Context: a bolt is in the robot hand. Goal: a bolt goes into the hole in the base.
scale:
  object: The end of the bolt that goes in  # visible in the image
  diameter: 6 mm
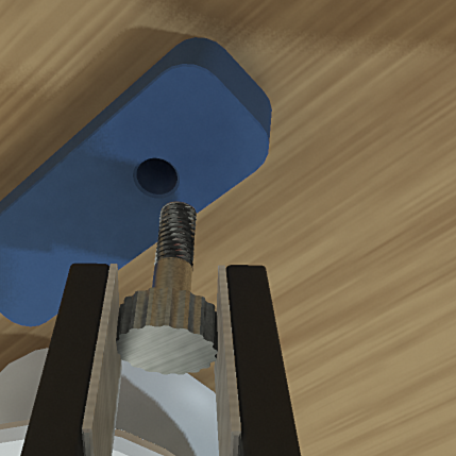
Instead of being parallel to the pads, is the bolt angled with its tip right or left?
Right

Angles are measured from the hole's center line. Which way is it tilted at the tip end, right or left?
left

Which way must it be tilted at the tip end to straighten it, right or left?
right

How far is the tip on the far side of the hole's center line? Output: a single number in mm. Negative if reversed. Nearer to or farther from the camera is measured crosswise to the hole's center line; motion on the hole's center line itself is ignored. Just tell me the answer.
0.9

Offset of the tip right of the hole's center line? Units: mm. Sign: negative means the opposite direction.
5.4

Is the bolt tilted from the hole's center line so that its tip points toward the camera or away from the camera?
Toward

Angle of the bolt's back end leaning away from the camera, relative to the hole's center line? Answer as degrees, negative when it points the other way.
17

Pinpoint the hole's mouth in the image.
(156, 177)

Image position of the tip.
(178, 211)

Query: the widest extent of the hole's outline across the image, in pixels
42

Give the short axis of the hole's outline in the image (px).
36

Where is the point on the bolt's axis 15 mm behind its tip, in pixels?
(171, 291)

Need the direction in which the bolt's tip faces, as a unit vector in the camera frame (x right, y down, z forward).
[0.08, -0.72, 0.69]

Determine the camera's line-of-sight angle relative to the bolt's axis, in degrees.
52

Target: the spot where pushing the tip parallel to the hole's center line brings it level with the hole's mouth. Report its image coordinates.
(184, 192)

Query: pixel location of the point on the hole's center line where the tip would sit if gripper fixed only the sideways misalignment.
(149, 196)

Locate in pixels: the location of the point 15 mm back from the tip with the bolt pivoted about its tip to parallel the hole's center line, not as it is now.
(162, 267)
